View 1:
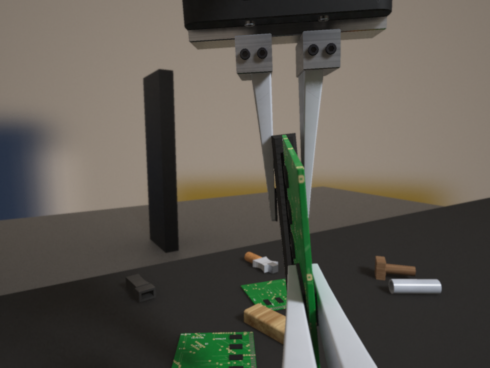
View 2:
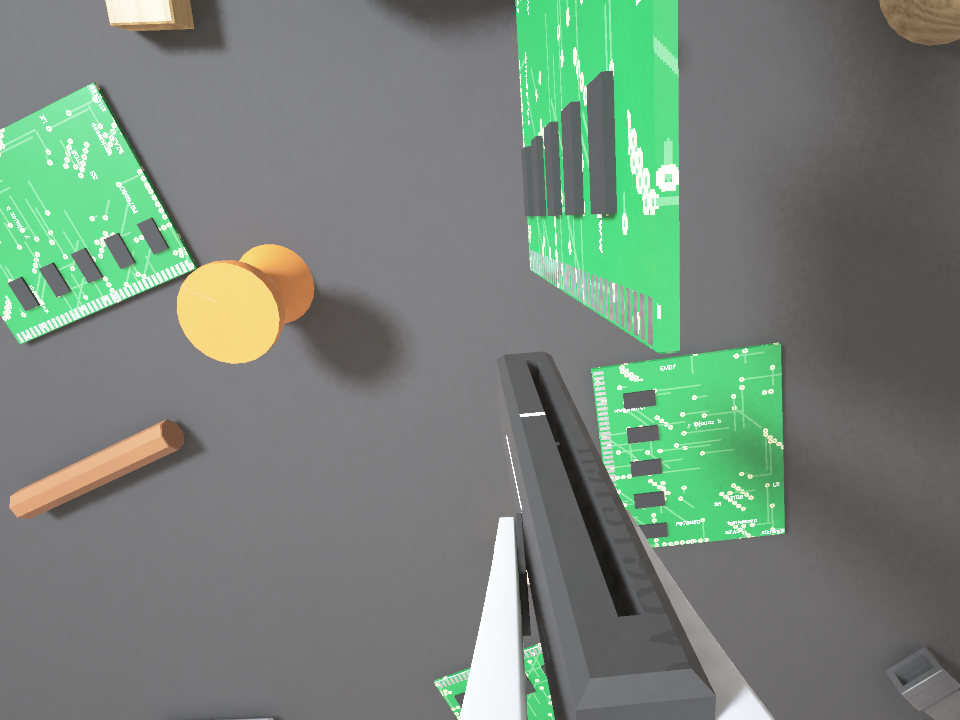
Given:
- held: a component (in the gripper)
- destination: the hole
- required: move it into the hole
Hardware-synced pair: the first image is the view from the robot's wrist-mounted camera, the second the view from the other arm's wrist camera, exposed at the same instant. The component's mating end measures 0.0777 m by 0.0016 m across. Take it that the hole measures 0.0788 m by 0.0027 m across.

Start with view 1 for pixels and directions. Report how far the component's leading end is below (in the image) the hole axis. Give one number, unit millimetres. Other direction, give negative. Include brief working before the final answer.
Leading end at (292, 223), hole at (290, 228)
Gap along the axis ≈ 25.7 mm
Pushed straight in, it lands at (288, 210)
Its miss has a component of 17.7 px up in the image
Scale that way ≈ 1.89 px/mm
Offset = 17.7 / 1.89 = 9.4 mm
=> -9.4
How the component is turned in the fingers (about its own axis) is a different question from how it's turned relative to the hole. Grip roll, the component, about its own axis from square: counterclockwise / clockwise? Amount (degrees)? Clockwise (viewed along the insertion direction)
1° counterclockwise
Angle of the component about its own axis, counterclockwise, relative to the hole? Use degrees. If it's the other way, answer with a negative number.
0
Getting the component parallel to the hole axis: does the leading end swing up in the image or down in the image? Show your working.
Leading end at (292, 223)
50 mm back along its center line: (305, 286)
If it were straight, that would be at (305, 268)
The difference has a component of 19.1 px down in the image
At about 3.27 px/mm, that's 19.1 / 3.27 = 5.8 mm
Its tail end leans asin(5.8 / 50) = 7° that way, so its leading end points up in the image
=> Down
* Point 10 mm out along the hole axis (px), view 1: (292, 233)
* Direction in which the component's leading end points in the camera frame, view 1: [0.06, -0.26, 0.97]
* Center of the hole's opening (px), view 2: (563, 440)
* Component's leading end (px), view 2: (571, 293)
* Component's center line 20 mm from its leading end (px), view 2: (564, 131)
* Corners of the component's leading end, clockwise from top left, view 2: (531, 271), (539, 270), (672, 348), (650, 350)
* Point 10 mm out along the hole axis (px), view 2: (561, 381)
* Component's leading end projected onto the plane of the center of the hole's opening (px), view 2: (576, 469)
